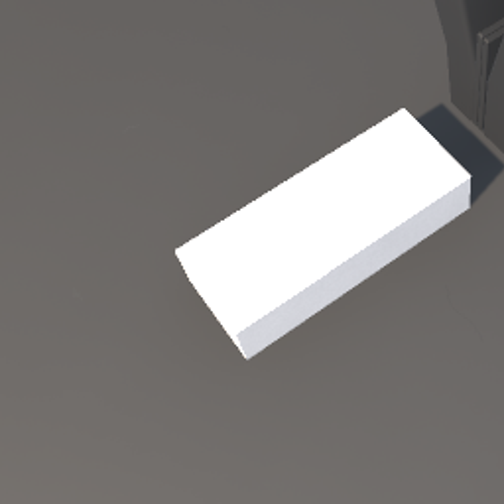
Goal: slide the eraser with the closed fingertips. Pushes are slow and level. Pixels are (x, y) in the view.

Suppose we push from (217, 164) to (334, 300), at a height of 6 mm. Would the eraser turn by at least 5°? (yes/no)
yes
